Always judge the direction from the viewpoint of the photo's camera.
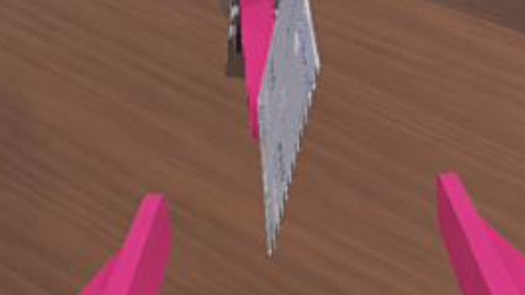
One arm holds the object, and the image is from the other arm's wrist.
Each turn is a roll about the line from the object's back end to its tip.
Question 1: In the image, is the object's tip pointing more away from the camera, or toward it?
Toward

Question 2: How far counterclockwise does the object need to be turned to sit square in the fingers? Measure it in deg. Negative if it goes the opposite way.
5
